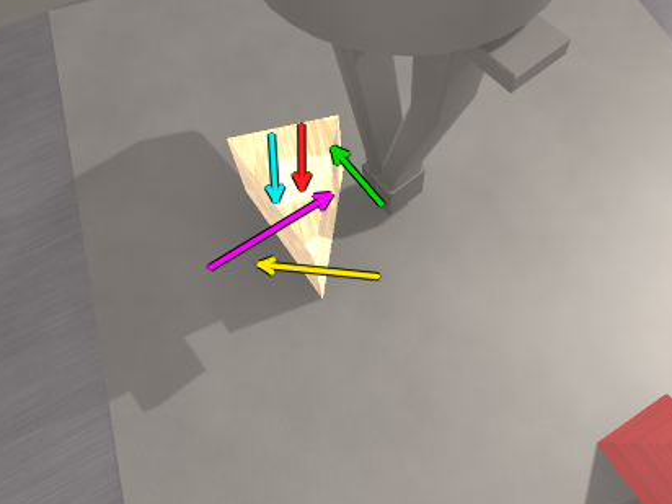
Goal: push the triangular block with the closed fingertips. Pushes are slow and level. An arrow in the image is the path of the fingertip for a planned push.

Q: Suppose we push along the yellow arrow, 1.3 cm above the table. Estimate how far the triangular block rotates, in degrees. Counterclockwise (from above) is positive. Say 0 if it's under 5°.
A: -52
